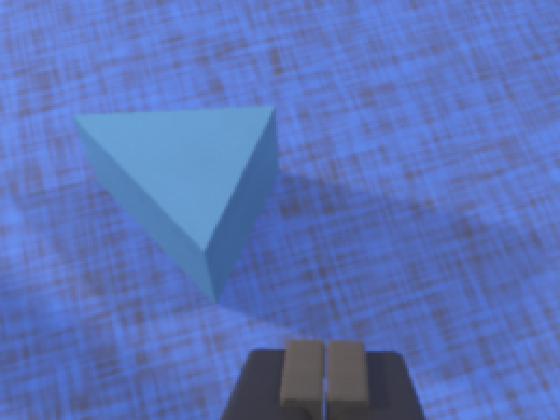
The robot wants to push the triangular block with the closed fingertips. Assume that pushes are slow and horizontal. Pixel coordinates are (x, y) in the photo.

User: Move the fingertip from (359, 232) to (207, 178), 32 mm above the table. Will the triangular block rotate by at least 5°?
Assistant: No
